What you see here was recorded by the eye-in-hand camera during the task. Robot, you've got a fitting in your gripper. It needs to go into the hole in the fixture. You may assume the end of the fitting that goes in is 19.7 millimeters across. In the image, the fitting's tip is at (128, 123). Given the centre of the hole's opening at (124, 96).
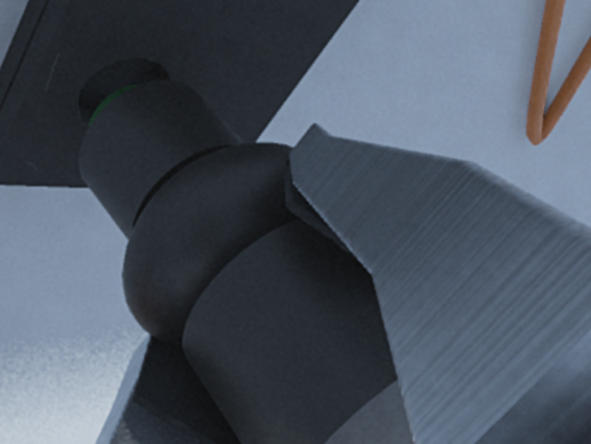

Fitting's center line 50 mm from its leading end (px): (266, 287)
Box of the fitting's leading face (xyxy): [87, 84, 168, 159]
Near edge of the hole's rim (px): (109, 65)
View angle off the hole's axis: 50°
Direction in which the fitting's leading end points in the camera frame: [-0.57, -0.67, 0.48]
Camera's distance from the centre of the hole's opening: 17.2 cm
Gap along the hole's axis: 6.4 mm
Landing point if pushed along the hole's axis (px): (117, 101)

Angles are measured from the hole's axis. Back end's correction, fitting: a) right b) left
b

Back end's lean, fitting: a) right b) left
a

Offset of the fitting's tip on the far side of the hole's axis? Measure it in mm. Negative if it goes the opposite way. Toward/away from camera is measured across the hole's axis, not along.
+0.5

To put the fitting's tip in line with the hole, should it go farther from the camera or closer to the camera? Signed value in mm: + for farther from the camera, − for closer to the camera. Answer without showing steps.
-0.5

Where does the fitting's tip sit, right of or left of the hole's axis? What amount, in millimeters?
Left, 1.8 mm

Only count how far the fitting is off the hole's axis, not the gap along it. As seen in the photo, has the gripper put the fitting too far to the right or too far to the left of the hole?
It has put it too far to the left.

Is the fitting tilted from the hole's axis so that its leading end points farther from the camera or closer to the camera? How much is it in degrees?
Farther, 5°

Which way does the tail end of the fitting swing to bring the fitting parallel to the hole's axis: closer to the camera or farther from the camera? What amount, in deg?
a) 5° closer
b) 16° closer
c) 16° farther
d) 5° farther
d
